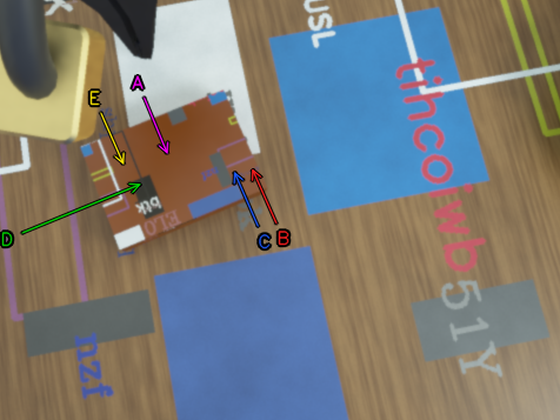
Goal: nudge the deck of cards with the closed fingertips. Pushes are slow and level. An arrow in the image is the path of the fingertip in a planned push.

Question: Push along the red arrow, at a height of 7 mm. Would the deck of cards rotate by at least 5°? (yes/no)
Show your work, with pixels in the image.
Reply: The push goes from [276, 223] to [252, 170].
In the image, it goes mostly up.
The center of mass is at [174, 170].
The push's line passes right of the center of mass.
Pushing up, right of the center of mass, turns it counterclockwise.
Answer: yes
